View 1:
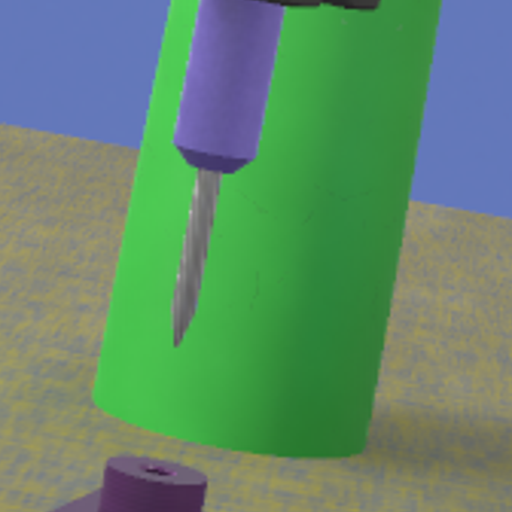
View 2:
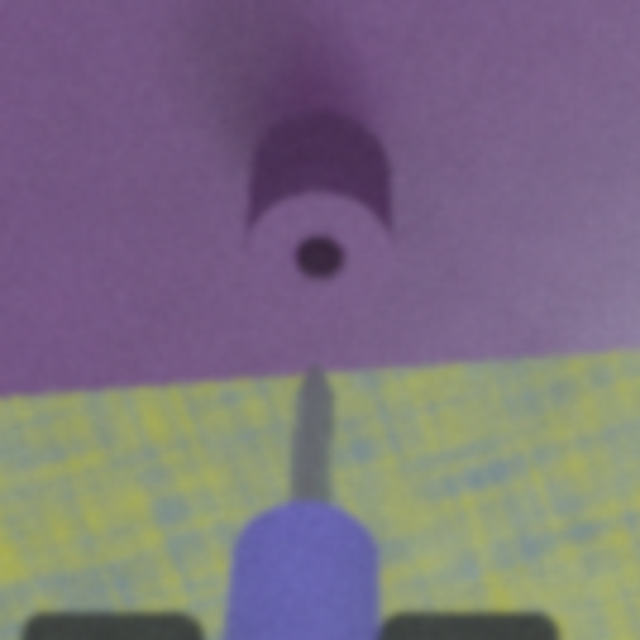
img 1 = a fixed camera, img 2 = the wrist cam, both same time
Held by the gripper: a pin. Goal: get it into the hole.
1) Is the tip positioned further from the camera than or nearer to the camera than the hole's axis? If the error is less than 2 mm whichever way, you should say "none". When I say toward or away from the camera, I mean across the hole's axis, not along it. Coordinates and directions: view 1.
none
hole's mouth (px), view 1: (157, 470)
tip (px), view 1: (176, 347)
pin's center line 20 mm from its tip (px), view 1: (211, 165)
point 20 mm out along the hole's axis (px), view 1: (189, 290)
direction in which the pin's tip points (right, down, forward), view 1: [-0.19, 0.97, 0.15]
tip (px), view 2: (316, 365)
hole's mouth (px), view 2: (318, 259)
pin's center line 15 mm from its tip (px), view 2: (309, 496)
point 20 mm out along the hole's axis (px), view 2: (315, 413)
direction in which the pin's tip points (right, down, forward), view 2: [0.00, -0.36, 0.93]
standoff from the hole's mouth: 13.7 mm
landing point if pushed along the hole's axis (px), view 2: (318, 263)
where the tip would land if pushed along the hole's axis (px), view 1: (154, 469)
